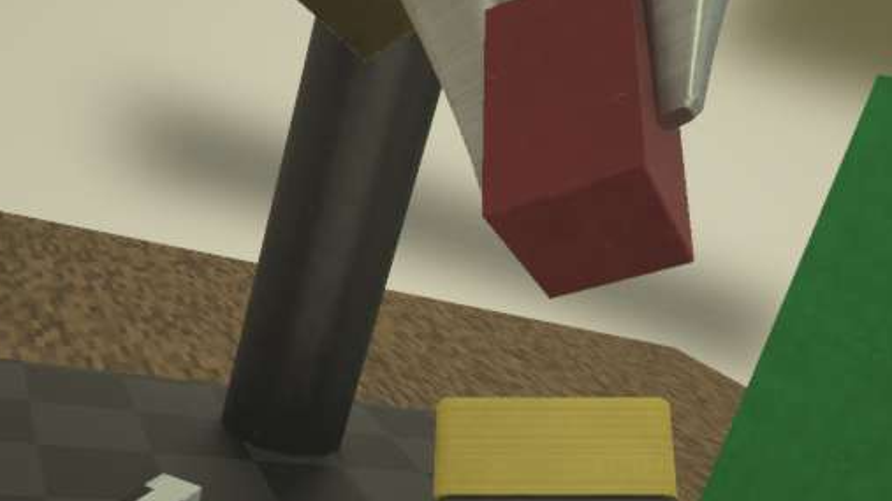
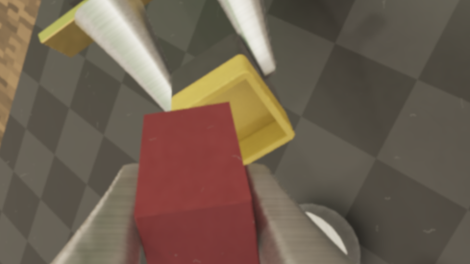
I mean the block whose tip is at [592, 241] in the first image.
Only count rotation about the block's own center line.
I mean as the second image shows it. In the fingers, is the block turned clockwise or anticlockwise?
Anticlockwise
